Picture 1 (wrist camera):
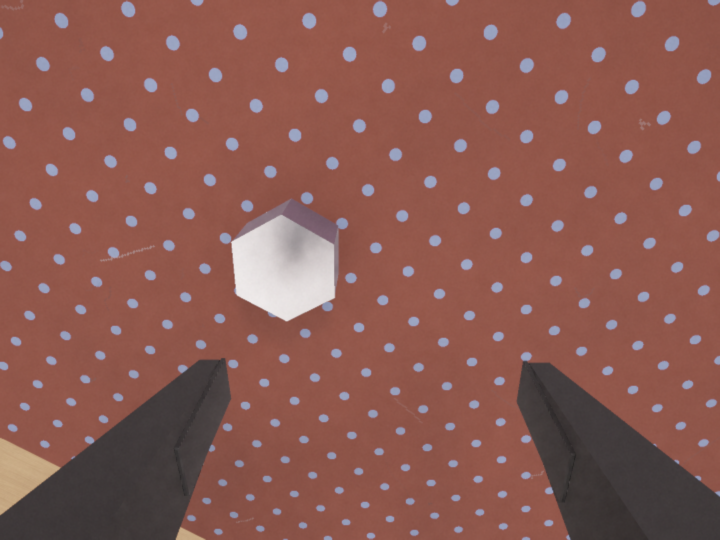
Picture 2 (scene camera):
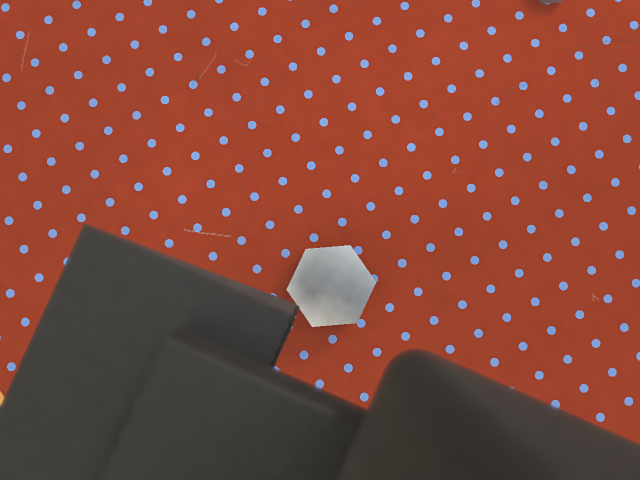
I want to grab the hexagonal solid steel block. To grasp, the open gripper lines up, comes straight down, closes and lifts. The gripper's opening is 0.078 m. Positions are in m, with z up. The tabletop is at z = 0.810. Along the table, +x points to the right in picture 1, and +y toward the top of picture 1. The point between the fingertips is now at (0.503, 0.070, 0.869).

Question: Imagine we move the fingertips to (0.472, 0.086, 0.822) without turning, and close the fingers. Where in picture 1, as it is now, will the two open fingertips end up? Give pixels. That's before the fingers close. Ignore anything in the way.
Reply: (172, 258) and (394, 258)

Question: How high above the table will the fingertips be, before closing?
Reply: 0.012 m

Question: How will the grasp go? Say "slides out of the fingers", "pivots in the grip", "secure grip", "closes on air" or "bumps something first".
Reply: secure grip
